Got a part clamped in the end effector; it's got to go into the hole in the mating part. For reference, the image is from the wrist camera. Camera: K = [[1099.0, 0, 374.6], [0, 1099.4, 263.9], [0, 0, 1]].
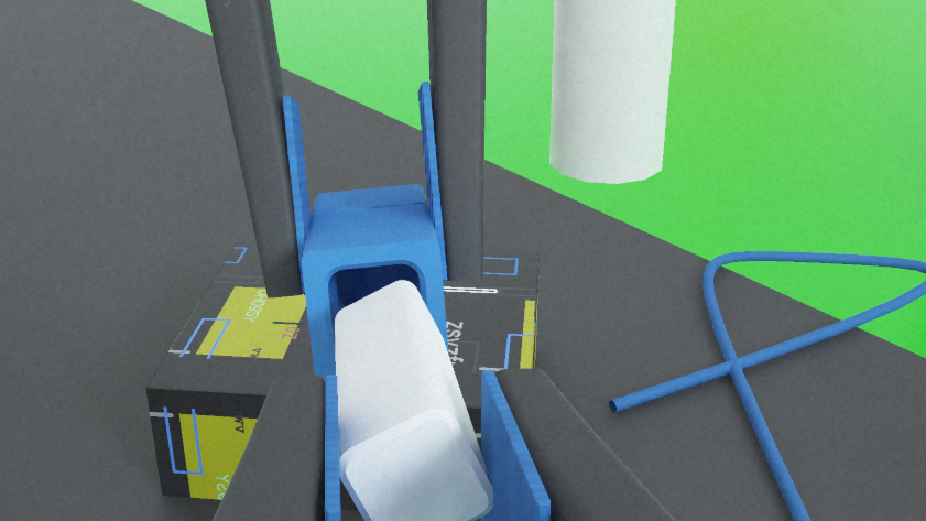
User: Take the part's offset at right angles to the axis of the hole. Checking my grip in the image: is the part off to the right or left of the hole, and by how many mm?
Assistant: Right, 2.2 mm
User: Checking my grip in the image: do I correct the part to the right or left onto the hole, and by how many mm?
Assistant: Left, 2.2 mm
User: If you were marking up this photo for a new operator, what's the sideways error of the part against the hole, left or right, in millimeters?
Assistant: Right, 2.2 mm
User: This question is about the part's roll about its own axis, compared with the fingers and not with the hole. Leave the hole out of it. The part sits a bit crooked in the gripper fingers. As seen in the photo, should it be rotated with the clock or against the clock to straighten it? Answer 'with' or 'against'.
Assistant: with
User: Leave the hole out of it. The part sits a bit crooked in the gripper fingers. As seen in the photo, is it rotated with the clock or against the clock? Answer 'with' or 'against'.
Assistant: against
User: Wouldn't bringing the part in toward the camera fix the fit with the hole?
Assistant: Yes
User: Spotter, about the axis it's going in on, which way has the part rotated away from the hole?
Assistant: Counterclockwise
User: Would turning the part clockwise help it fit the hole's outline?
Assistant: Yes.
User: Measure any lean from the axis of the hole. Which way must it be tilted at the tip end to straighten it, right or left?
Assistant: right
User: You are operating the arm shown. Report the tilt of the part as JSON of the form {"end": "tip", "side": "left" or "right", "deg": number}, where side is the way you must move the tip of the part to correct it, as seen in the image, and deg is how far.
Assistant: {"end": "tip", "side": "right", "deg": 1.8}
